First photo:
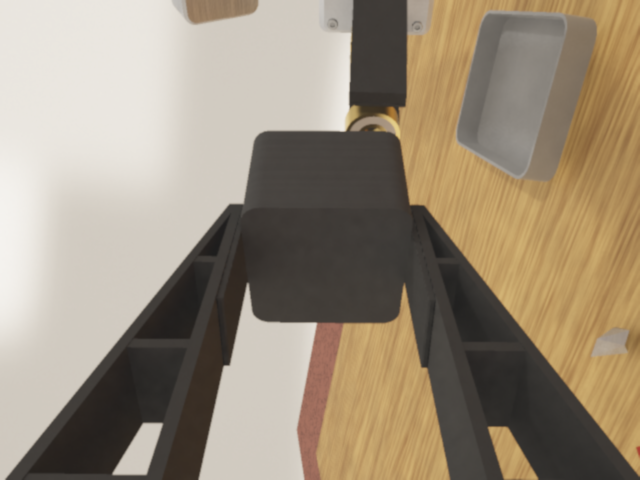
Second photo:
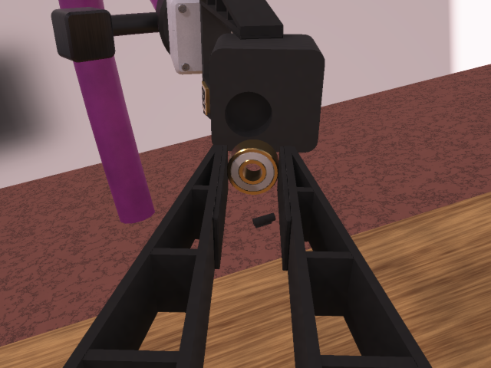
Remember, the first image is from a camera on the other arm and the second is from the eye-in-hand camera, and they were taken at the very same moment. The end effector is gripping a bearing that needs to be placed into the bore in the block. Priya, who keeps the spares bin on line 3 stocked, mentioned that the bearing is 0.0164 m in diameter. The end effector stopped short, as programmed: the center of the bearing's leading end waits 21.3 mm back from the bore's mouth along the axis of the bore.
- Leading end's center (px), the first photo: (372, 136)
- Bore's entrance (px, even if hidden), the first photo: (343, 174)
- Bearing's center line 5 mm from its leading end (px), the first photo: (371, 126)
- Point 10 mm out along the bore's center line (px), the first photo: (342, 152)
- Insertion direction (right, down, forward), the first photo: [-0.01, 0.69, -0.72]
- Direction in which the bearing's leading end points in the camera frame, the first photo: [-0.02, 0.73, -0.68]
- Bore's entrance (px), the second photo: (248, 114)
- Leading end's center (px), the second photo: (253, 162)
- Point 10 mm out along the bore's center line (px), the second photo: (248, 124)
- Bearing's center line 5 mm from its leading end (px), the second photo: (252, 169)
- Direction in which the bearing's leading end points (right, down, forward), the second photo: [0.08, -0.47, 0.88]
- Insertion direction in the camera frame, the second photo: [0.02, -0.47, 0.88]
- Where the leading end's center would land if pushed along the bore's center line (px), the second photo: (254, 138)
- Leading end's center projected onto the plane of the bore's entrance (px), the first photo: (376, 181)
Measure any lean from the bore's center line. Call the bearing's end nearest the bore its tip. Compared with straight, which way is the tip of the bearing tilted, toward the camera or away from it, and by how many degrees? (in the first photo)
Away from the camera, 3.0°
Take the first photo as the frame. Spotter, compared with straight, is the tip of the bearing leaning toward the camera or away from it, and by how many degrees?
Away from the camera, 3.0°
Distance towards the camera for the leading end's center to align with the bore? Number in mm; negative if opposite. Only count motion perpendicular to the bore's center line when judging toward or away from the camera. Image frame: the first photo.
3.0
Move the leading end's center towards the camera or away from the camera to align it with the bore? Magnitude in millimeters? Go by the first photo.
Towards, 3.0 mm
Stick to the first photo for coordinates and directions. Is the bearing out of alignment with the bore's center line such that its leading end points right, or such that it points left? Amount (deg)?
Left, 0.4 degrees
